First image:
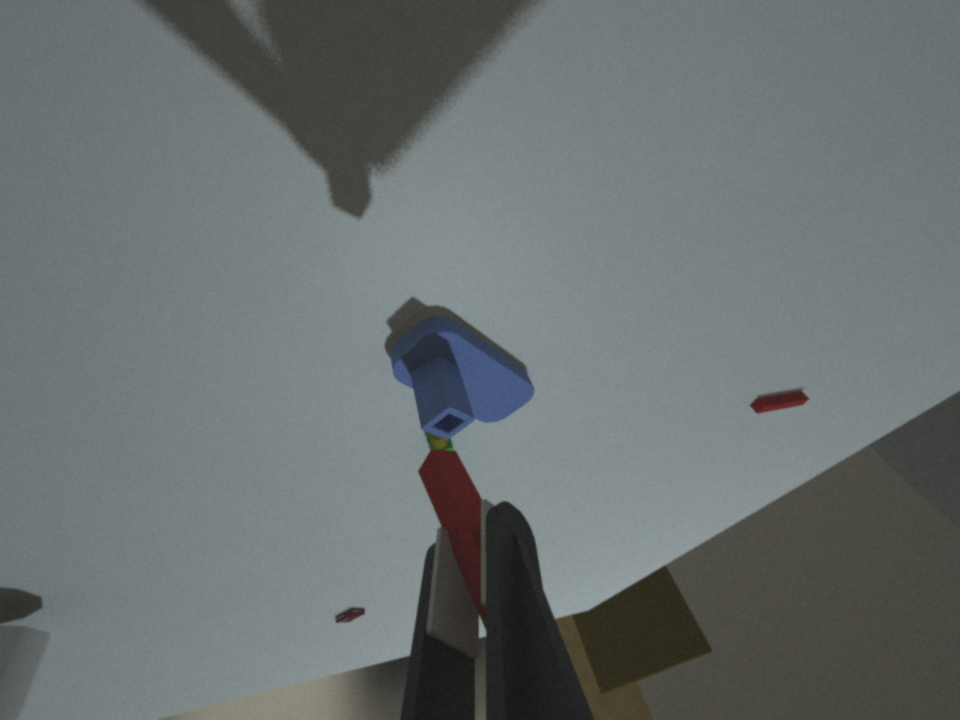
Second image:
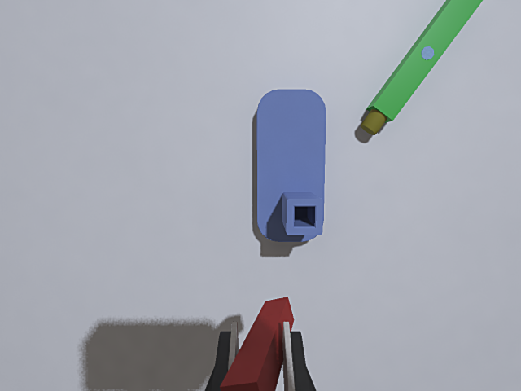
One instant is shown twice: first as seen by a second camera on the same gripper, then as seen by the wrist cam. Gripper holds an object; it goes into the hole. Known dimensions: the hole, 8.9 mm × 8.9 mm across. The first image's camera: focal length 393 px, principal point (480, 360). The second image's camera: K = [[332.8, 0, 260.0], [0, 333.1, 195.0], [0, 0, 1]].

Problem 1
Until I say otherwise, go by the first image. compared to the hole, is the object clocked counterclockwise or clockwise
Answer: counterclockwise

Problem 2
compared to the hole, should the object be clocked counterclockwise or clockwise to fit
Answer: clockwise

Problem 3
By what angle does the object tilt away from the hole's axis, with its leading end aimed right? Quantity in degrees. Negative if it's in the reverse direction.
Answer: -11

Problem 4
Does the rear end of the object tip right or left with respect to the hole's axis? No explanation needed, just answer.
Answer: Right

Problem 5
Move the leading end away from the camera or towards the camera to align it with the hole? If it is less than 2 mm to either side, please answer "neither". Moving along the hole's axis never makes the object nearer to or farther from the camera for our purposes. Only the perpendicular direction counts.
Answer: Away

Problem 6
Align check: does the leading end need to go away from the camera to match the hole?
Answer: Yes

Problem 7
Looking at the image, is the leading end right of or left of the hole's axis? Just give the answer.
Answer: Left

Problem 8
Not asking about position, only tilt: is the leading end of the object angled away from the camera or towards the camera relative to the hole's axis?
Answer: Away

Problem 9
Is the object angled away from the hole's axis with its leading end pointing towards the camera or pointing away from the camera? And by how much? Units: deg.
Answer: Away, 6°

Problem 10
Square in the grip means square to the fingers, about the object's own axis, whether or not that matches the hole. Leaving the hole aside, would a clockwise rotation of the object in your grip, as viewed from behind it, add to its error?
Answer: No

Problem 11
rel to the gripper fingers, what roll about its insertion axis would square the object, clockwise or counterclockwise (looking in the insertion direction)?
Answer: clockwise
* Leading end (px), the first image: (436, 460)
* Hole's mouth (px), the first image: (448, 424)
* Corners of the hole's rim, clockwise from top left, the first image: (432, 426), (449, 414), (464, 421), (448, 433)
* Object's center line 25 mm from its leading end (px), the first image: (476, 542)
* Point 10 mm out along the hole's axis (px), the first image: (454, 446)
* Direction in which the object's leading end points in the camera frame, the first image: [-0.44, -0.58, 0.69]
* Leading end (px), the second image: (279, 310)
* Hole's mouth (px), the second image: (304, 216)
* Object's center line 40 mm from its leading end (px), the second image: (251, 381)
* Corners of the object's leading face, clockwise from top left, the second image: (265, 301), (287, 296), (294, 319), (271, 323)
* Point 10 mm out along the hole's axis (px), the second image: (308, 221)
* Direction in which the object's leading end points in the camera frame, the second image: [0.21, -0.07, 0.97]
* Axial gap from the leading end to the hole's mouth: 30.1 mm
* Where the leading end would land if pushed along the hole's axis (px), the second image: (275, 278)
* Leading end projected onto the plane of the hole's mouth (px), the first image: (419, 379)
